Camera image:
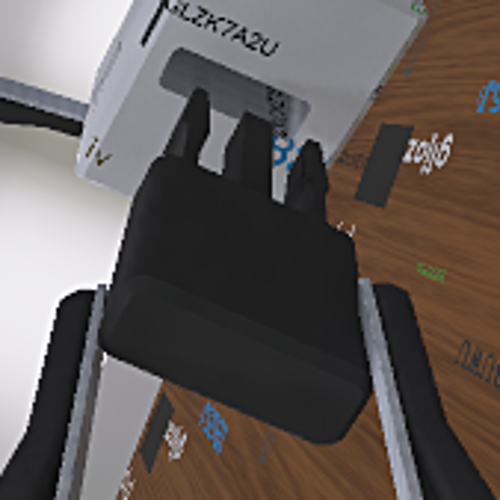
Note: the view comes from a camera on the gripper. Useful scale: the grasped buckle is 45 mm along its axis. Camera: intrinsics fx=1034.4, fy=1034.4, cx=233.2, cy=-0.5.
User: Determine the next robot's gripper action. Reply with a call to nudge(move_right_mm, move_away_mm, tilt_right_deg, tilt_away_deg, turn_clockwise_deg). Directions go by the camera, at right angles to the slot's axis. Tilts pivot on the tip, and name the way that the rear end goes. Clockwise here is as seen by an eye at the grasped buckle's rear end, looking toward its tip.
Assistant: nudge(-1.6, -1.0, 3, 7, 1)
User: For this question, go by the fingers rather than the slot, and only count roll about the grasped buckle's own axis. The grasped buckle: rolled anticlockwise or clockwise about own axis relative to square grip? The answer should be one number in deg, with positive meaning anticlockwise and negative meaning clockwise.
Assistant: -27
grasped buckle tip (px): (248, 133)
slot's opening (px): (235, 94)
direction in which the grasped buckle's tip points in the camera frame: [0.04, -0.31, 0.95]
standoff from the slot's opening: 8.0 mm
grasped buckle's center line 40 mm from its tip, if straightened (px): (259, 376)
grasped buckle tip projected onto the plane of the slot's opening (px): (247, 100)
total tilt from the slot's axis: 7°
